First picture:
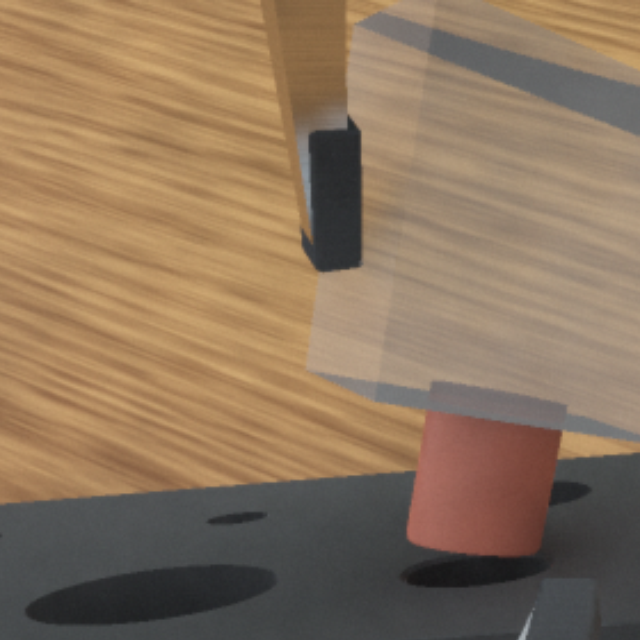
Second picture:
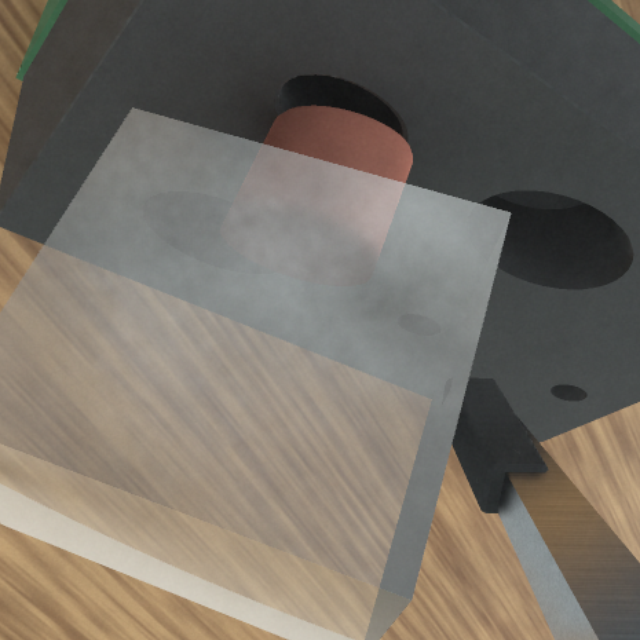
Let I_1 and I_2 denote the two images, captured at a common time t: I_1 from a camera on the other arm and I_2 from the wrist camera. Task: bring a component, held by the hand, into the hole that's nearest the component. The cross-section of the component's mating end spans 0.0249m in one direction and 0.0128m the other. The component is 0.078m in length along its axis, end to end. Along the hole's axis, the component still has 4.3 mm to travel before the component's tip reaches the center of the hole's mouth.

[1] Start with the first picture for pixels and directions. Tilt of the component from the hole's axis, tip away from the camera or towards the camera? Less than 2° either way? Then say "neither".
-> Towards

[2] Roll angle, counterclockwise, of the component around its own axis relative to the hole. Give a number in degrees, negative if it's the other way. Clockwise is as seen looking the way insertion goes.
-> 34

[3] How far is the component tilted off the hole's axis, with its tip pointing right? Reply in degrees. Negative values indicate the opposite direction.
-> -19

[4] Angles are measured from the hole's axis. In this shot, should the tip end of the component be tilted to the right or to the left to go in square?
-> It should be tilted to the right.

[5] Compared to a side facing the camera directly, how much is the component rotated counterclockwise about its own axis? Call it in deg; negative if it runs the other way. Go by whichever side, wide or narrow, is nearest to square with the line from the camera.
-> 26

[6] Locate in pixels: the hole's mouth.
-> (477,567)

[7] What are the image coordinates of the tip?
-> (474,545)

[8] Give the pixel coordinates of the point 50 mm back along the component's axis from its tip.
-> (527,254)

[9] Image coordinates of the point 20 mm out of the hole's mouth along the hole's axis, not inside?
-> (459,459)

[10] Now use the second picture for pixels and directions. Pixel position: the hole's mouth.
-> (342,121)

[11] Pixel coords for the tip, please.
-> (343,138)

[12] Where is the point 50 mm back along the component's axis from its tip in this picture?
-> (243,371)

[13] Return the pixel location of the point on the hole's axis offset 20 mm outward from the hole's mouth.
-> (351,207)

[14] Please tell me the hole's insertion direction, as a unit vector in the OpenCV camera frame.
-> [0.02, -0.85, 0.53]

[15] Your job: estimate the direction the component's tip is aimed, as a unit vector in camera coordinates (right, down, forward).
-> [0.37, -0.79, 0.49]

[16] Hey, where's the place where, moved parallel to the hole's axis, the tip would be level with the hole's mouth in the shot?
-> (342,120)

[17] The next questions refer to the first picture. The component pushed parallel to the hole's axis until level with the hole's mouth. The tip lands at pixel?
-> (478,568)
